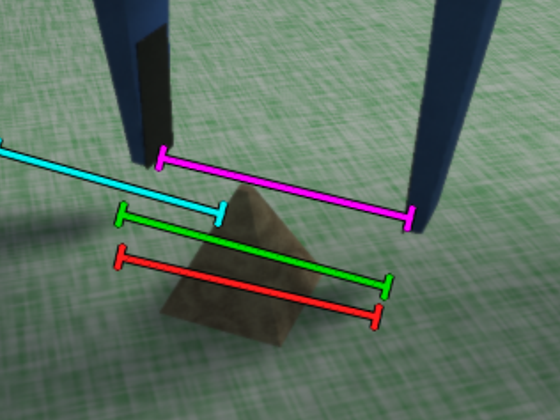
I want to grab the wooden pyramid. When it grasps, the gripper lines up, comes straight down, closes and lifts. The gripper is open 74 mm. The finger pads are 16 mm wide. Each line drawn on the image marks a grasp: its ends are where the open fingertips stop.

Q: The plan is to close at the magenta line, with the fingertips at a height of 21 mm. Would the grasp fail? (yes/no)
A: yes
